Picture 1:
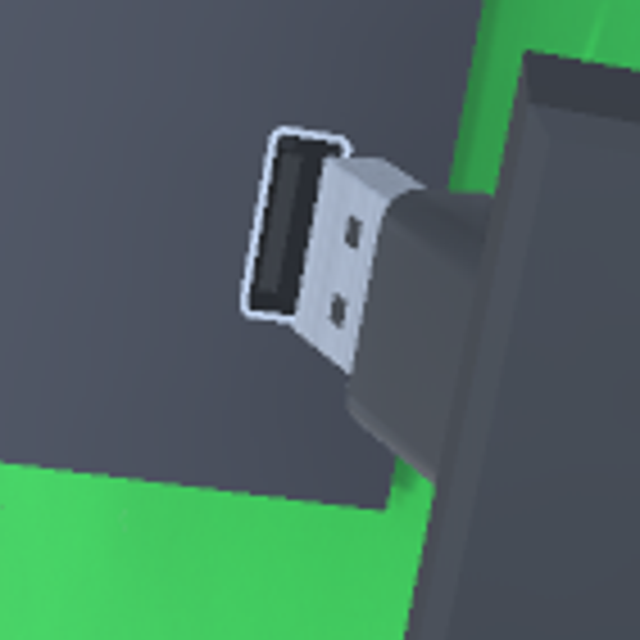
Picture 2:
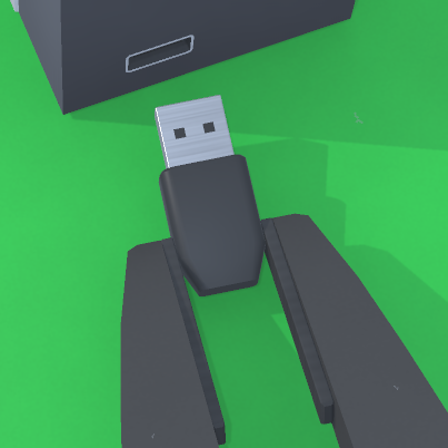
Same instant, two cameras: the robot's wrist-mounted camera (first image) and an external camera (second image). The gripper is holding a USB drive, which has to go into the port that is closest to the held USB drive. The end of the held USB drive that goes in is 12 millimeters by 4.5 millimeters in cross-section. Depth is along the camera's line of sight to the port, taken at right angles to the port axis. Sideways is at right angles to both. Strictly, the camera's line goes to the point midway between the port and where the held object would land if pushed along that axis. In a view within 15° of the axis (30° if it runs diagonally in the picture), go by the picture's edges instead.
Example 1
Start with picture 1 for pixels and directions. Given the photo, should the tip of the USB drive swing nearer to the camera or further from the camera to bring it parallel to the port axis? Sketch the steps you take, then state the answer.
If it were straight, the USB drive would be seen about 18° from end-on
It's seen about 33° from end-on
Its tail end leans 33 - 18 = 15° further from the camera, so its tip points nearer to the camera
Answer: Further
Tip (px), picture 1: (337, 244)
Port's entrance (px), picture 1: (295, 226)
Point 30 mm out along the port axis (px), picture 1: (430, 295)
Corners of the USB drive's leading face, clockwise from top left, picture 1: (323, 155), (385, 158), (351, 330), (290, 329)
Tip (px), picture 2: (187, 104)
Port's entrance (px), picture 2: (159, 53)
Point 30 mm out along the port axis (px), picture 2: (223, 189)
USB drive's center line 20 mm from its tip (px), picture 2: (210, 209)
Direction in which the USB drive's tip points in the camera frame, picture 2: [-0.19, -0.96, 0.23]
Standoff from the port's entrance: 12.0 mm
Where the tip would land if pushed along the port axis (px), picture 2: (161, 51)
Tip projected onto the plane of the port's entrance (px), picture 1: (288, 218)
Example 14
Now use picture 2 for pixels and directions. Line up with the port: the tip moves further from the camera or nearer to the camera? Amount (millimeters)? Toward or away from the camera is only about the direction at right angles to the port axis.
0.4 mm further
